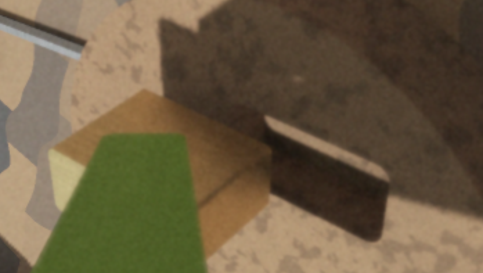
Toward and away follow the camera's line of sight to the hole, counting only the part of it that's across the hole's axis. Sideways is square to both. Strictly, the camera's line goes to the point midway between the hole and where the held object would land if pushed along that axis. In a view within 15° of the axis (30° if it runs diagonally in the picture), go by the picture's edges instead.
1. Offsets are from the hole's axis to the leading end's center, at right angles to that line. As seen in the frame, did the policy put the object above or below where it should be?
Above
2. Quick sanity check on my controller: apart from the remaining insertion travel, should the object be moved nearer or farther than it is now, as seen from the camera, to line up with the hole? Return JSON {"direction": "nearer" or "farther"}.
{"direction": "nearer"}
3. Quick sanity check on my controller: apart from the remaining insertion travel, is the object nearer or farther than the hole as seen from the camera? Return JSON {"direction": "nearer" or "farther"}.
{"direction": "farther"}
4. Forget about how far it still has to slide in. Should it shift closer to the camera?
Yes
